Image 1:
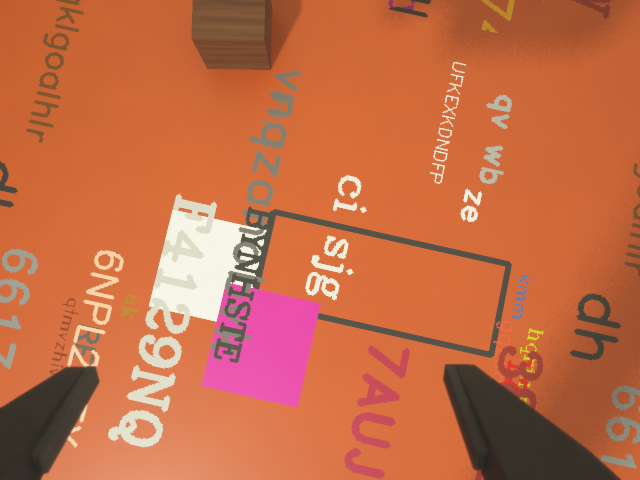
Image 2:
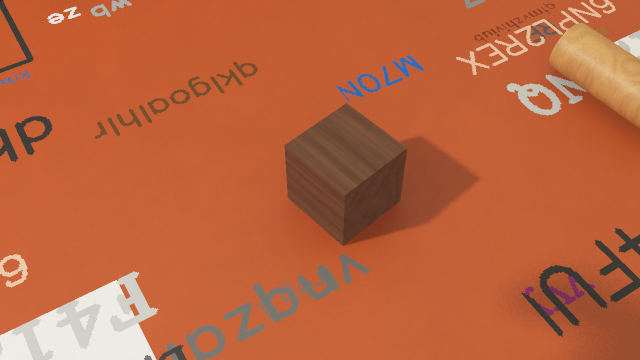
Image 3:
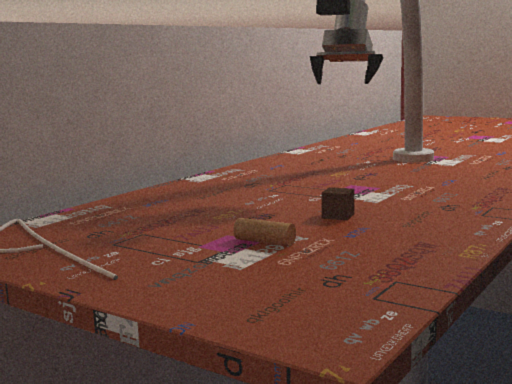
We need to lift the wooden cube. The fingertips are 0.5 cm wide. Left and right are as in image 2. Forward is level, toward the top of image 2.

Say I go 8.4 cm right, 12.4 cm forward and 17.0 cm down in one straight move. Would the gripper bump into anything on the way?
No.
